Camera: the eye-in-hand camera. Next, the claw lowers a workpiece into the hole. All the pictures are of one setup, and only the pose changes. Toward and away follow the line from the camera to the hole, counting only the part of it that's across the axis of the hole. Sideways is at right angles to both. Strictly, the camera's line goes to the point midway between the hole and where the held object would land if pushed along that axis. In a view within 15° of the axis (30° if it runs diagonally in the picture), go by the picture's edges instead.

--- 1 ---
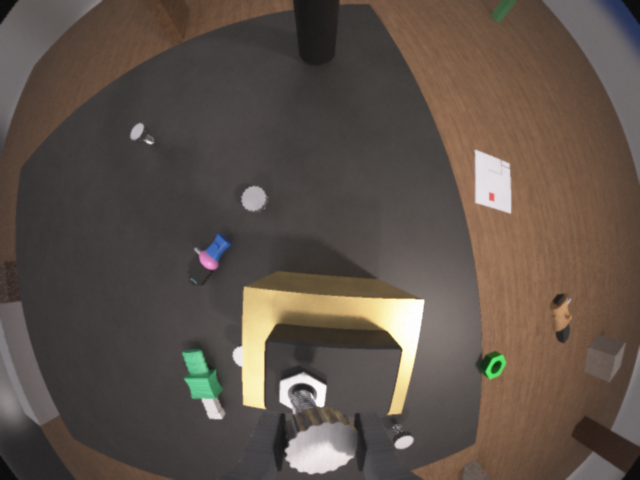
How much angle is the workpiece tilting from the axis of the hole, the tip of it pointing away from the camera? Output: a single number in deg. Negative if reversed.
6
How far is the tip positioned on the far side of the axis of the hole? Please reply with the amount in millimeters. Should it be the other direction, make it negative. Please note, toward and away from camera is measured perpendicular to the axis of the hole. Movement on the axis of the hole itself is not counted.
-6
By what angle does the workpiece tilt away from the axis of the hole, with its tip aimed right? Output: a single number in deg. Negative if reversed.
-15
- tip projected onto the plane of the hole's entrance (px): x=303, y=384

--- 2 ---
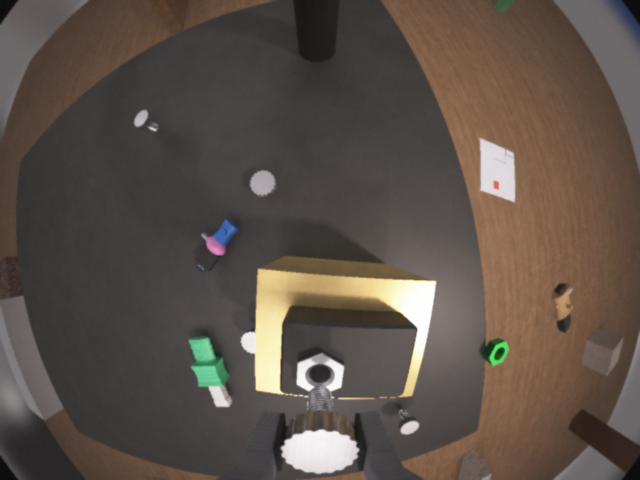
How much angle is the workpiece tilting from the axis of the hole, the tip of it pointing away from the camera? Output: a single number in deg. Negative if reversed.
0
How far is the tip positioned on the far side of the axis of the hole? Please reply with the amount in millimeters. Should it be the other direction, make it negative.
0
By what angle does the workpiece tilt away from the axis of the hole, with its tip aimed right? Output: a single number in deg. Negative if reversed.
0
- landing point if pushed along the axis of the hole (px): x=320, y=376

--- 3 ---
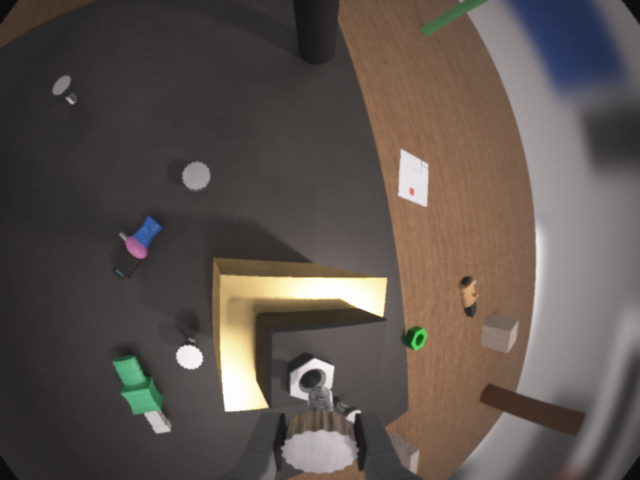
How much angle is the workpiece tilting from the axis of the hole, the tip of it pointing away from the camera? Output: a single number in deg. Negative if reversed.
15
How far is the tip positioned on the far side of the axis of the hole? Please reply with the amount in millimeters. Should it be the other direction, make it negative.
-2
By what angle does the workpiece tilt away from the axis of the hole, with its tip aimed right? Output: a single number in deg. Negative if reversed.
23
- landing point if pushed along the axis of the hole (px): x=308, y=381

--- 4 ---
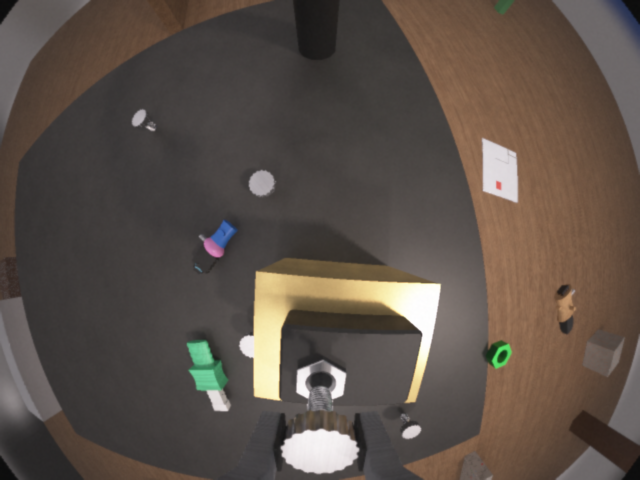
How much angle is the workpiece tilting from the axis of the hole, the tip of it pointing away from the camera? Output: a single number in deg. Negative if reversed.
0
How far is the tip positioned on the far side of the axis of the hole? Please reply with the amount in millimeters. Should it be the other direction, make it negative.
0
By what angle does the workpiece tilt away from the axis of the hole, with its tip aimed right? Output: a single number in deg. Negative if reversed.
0
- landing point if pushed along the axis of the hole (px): x=320, y=383

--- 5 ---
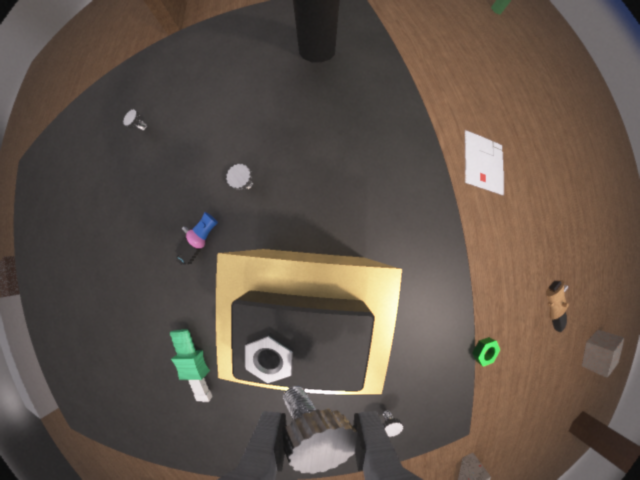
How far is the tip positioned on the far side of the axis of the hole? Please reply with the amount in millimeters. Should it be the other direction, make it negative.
5
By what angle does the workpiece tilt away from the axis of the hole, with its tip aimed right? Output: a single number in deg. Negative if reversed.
-21
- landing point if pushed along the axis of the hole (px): x=296, y=378

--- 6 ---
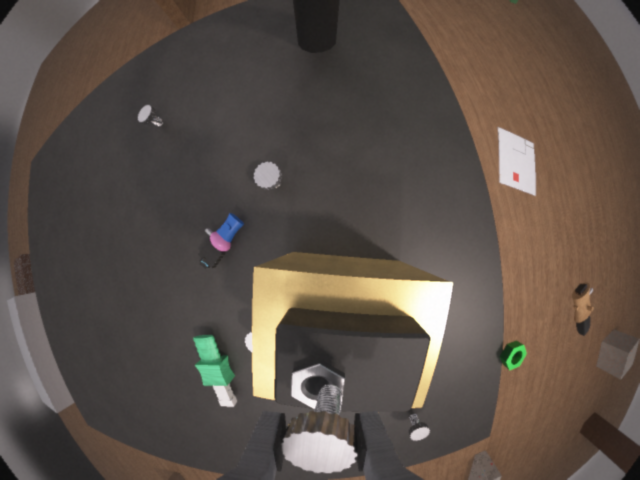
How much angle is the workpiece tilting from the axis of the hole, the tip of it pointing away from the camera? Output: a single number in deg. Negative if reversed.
-2
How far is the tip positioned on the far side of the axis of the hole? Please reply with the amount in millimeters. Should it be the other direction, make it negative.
0
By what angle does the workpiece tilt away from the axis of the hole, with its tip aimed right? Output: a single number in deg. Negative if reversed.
5
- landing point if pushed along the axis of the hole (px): x=331, y=390

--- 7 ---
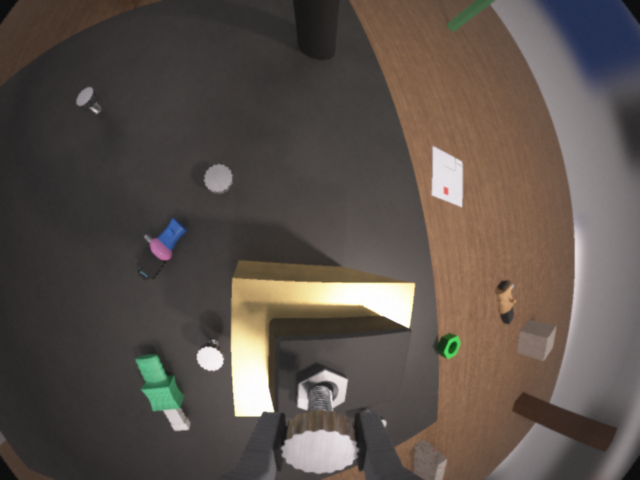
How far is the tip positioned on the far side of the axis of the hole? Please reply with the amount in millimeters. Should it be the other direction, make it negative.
-2
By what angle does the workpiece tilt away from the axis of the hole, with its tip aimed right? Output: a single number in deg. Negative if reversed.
16
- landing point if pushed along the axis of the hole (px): x=318, y=392

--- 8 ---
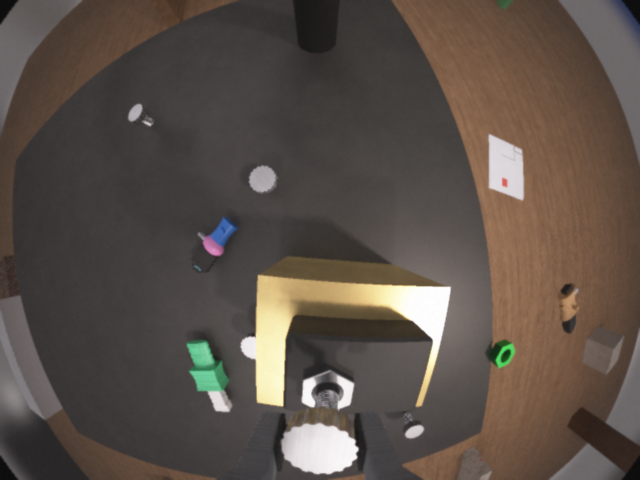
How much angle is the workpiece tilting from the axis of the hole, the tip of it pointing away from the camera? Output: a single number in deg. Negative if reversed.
8
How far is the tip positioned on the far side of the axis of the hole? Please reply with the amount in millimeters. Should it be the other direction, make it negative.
0
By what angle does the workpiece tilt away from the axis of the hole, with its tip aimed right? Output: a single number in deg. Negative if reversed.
6
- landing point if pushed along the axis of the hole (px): x=327, y=393
